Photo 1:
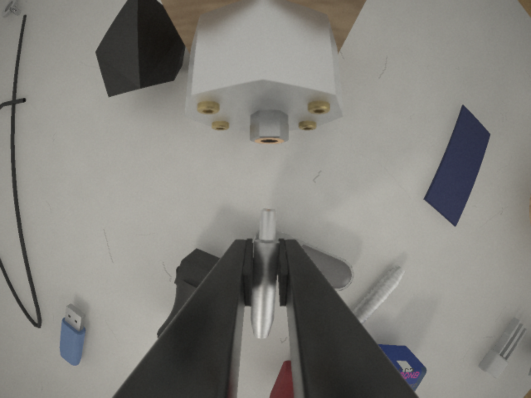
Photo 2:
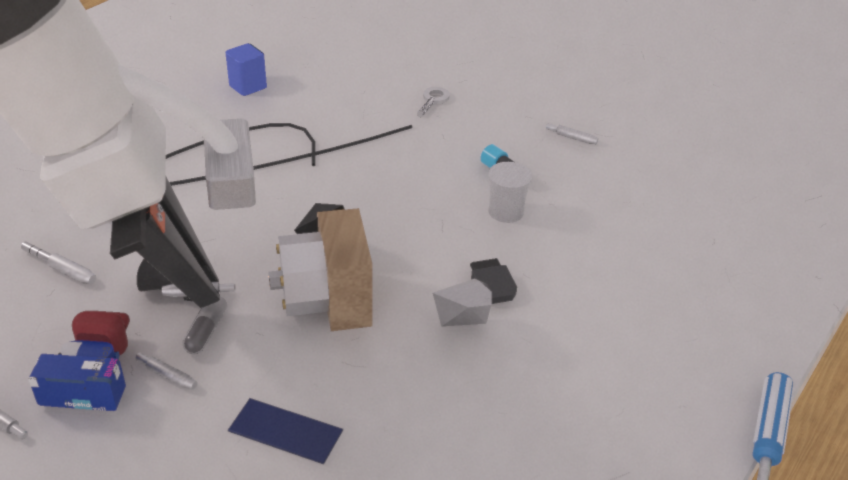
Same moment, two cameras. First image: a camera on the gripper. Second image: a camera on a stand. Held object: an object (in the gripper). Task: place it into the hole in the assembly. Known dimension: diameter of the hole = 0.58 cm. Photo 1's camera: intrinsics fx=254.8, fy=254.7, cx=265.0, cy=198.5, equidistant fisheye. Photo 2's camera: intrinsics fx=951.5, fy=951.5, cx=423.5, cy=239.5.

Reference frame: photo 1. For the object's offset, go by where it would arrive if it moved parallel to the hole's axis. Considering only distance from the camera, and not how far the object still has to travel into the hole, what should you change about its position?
Move it closer to the camera
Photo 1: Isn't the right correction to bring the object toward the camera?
Yes
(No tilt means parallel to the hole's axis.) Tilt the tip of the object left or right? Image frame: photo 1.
Left
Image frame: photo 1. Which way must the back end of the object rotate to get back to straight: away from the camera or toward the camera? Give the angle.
Away from the camera, 2°
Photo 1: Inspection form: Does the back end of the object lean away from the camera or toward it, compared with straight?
The back end leans 2° toward the camera.
